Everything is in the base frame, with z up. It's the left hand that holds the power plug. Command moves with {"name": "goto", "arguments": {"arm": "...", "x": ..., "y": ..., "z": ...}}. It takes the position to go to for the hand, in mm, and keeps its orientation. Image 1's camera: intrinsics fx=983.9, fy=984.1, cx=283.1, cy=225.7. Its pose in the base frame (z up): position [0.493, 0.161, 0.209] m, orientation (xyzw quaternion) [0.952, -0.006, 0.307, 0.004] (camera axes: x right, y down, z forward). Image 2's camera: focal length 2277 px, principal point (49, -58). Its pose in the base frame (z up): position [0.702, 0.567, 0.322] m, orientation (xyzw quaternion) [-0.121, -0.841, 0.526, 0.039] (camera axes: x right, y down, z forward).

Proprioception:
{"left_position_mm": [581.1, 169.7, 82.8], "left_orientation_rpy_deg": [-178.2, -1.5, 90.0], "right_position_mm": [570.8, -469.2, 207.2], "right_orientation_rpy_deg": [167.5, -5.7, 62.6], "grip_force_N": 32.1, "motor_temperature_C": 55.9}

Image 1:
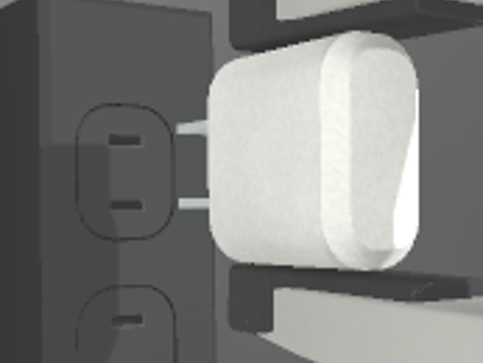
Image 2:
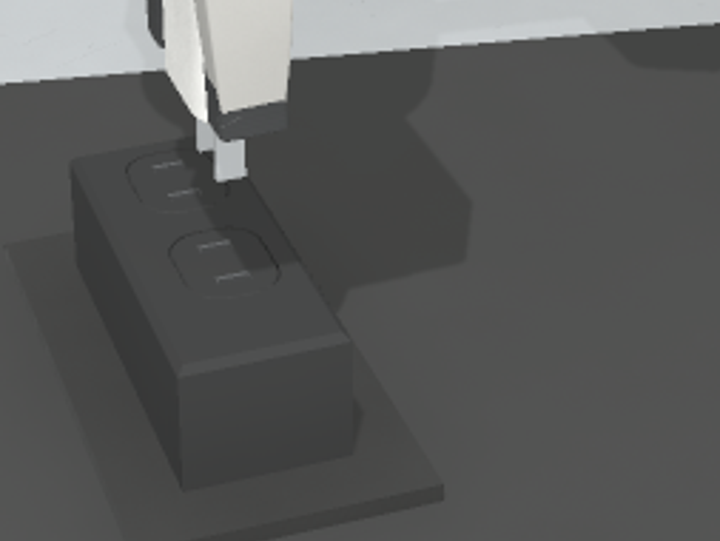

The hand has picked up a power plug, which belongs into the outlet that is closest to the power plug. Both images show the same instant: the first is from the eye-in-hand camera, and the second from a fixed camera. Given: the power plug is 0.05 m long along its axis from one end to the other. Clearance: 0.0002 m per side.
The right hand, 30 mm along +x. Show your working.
Now at [570.8, -469.2, 207.2]
Move by [30.0, 0.0, 0.0]
x: 570.8 + 30.0 = 600.8
y: -469.2 + 0.0 = -469.2
z: 207.2 + 0.0 = 207.2
Answer: {"name": "goto", "arguments": {"arm": "right", "x": 600.8, "y": -469.2, "z": 207.2}}
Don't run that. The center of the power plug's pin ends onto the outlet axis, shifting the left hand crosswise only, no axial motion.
{"name": "goto", "arguments": {"arm": "left", "x": 581.1, "y": 169.7, "z": 82.8}}
